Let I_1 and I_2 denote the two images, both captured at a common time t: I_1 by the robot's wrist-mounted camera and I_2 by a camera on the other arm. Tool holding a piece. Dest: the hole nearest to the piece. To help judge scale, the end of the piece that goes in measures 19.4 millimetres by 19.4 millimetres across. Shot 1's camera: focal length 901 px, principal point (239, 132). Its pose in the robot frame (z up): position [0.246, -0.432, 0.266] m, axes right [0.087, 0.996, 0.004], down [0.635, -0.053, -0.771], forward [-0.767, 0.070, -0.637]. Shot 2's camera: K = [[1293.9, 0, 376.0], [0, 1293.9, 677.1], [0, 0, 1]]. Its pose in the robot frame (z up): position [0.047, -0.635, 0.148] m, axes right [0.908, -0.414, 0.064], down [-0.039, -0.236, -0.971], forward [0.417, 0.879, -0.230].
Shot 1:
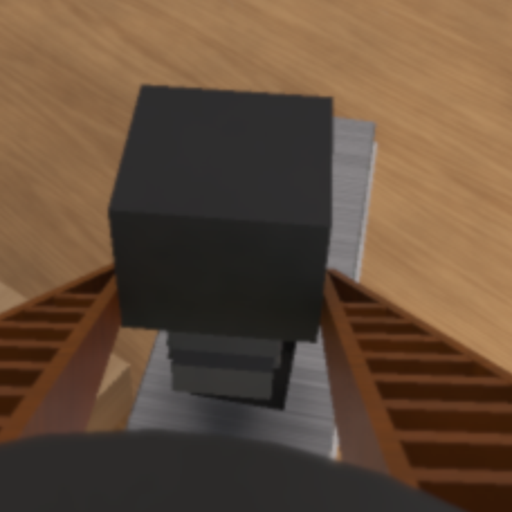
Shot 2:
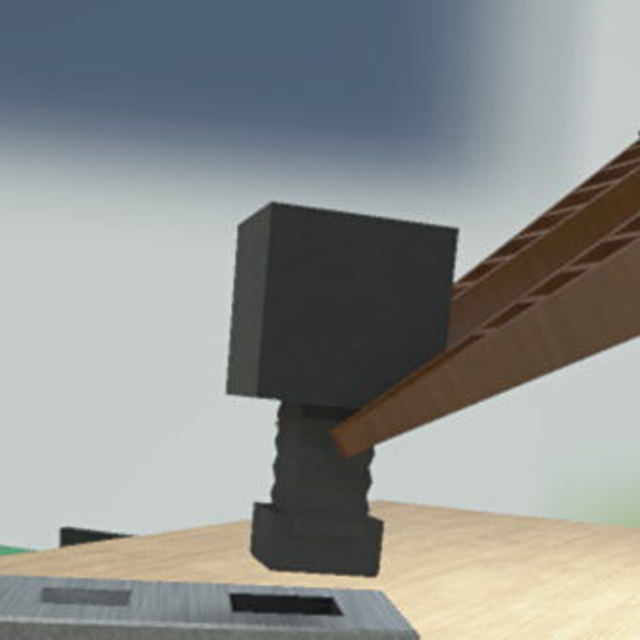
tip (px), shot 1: (226, 355)
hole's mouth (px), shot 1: (245, 363)
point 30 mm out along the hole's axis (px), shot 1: (247, 268)
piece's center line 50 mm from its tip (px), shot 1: (228, 183)
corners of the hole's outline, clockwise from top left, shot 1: (211, 320), (298, 334), (284, 411), (190, 394)
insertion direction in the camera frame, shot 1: [0.00, 0.77, 0.64]
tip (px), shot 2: (312, 567)
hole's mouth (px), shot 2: (284, 604)
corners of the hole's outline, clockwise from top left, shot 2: (228, 592), (333, 596), (345, 616), (231, 612)
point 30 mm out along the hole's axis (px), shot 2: (293, 435)
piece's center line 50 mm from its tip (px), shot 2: (338, 274)
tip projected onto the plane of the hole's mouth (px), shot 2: (309, 608)
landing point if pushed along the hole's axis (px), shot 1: (226, 377)
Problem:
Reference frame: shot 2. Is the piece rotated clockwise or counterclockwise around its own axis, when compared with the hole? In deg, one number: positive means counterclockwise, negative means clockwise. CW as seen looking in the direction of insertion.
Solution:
+7
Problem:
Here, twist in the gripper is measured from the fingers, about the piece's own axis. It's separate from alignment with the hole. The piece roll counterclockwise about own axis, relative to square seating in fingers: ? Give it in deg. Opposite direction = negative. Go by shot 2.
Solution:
-3
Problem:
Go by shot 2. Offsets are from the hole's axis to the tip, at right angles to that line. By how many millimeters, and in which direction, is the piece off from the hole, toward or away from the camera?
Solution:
2.9 mm toward the camera
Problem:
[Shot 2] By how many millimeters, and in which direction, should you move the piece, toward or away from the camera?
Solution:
2.9 mm away from the camera
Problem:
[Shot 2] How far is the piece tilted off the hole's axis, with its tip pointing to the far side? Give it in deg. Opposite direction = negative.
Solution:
-1
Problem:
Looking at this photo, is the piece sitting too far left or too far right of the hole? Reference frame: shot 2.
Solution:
It's sitting too far right.
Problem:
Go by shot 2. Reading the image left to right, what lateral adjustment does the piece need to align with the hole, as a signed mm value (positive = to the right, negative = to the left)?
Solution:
-4.5 mm
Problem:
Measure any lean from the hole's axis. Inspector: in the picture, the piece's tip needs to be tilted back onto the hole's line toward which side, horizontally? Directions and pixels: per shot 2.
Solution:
Right
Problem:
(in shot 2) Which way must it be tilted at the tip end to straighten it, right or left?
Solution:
right
